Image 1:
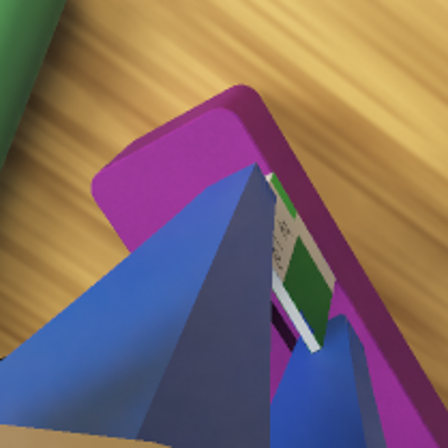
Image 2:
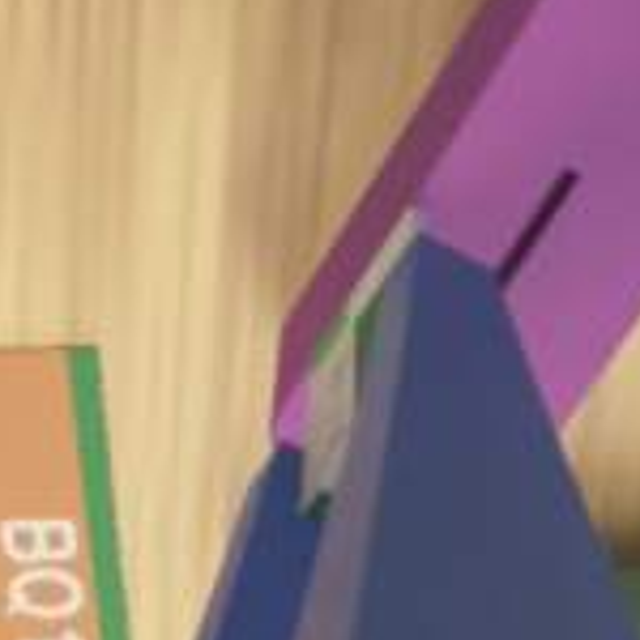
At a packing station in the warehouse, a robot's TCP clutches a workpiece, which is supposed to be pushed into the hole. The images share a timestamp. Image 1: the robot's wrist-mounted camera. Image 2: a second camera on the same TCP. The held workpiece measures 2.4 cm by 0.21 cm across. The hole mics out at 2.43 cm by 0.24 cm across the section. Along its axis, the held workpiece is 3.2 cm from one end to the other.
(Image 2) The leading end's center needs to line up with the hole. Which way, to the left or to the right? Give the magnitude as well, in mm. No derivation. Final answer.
right, 18.8 mm

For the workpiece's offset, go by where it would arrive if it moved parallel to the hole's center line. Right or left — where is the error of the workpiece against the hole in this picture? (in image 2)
Left

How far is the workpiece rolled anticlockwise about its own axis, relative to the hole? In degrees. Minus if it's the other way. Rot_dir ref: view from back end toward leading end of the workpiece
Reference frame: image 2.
-1.2

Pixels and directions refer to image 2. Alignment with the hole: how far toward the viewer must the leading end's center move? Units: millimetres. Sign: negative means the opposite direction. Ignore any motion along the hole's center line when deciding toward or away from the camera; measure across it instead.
3.1

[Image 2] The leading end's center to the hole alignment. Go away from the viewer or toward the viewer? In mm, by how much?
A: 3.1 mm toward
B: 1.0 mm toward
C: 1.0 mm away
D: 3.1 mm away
A

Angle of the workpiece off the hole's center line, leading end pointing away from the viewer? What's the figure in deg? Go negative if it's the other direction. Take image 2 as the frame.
0.2
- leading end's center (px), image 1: (300, 227)
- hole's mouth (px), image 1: (273, 314)
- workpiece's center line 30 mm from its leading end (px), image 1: (282, 287)
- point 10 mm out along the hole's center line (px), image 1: (266, 335)
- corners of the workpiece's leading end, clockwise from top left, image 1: (264, 176), (274, 171), (335, 277), (326, 282)
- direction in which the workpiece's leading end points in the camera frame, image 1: [0.00, -0.34, 0.94]
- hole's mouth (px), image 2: (520, 250)
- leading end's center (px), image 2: (368, 285)
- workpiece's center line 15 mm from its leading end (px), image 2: (367, 349)
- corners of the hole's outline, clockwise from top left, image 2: (565, 166), (582, 175), (478, 331), (461, 322)
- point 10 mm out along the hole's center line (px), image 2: (527, 291)
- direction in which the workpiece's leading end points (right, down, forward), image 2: [-0.01, -0.35, 0.94]
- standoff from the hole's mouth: 0.2 mm
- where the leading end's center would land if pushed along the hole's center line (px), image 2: (368, 284)
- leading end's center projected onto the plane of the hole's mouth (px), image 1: (300, 227)
